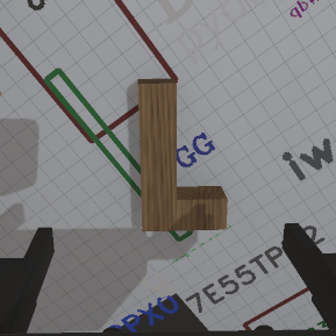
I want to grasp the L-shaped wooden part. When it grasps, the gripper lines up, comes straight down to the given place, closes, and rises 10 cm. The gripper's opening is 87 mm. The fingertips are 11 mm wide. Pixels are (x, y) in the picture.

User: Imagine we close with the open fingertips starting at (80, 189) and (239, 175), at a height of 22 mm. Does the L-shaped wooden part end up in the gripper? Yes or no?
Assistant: No
